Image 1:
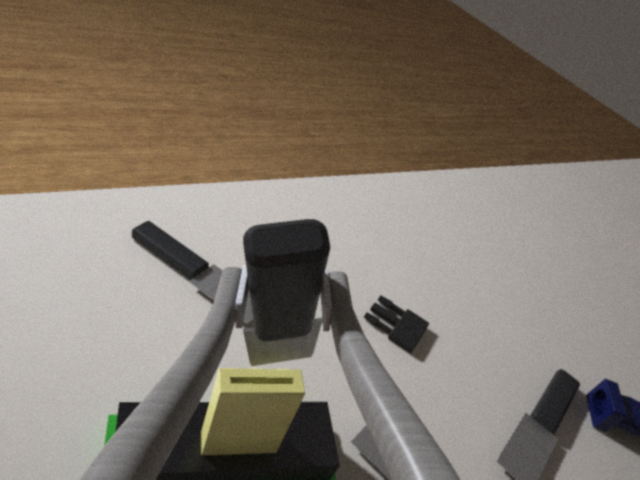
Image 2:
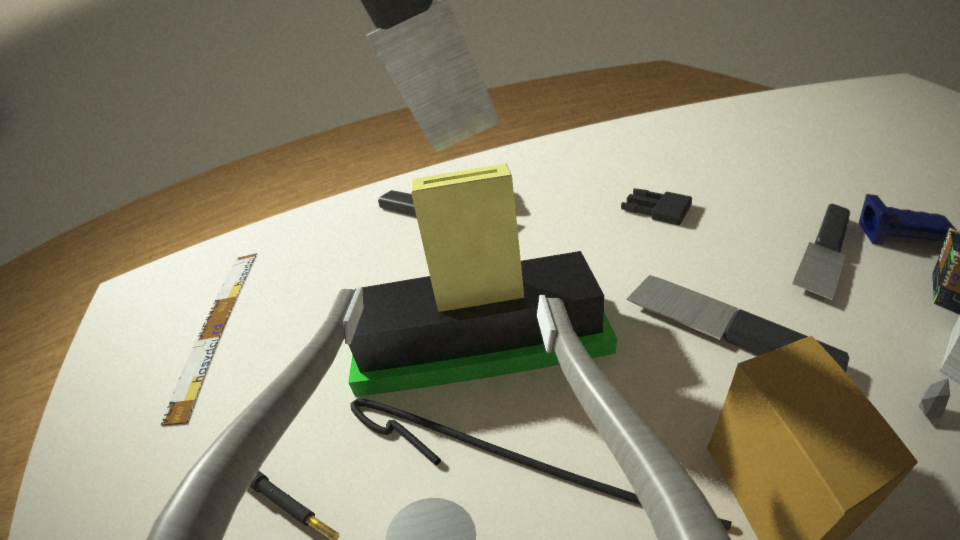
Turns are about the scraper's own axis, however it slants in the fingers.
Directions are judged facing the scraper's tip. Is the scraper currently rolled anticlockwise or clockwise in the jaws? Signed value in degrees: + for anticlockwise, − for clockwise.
-11
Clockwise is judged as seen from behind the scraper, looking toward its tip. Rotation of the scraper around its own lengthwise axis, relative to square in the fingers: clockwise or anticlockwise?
Anticlockwise
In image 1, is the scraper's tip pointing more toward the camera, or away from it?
Away
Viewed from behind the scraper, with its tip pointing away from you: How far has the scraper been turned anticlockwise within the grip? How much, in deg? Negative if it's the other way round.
11
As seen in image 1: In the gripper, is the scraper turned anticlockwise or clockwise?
Anticlockwise
